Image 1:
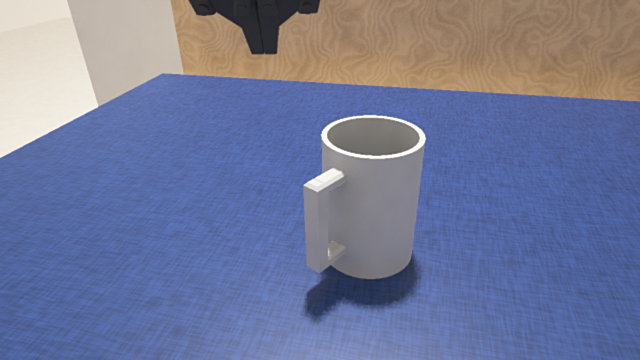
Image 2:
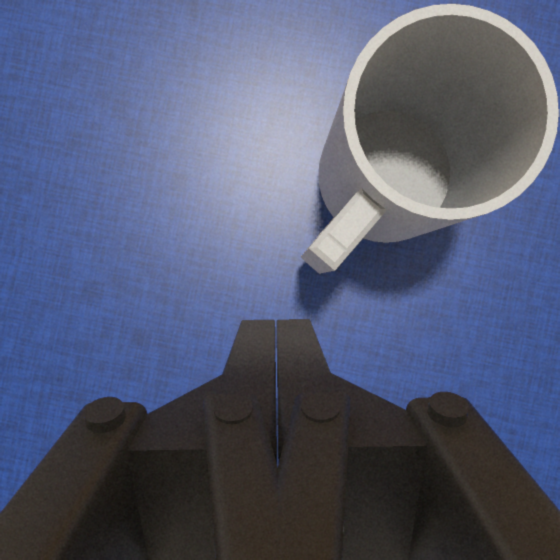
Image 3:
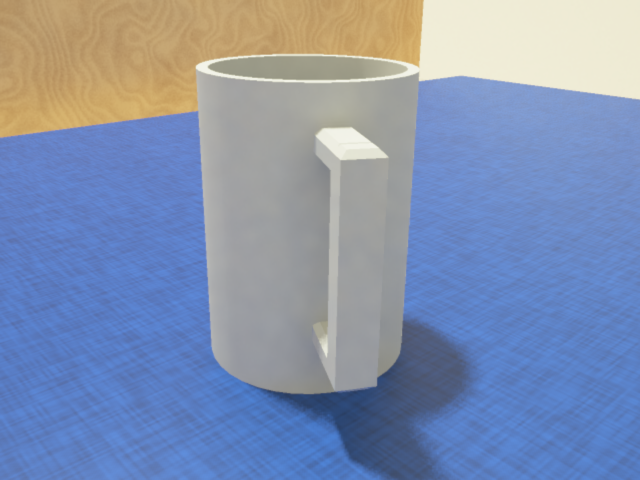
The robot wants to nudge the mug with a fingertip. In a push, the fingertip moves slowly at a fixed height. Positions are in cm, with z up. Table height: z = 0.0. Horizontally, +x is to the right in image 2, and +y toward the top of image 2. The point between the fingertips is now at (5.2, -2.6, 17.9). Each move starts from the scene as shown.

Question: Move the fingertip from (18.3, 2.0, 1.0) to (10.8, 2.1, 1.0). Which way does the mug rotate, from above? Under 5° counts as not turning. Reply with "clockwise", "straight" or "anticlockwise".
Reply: clockwise

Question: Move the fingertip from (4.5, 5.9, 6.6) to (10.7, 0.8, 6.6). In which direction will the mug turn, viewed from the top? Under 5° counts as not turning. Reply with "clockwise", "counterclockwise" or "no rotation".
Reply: counterclockwise
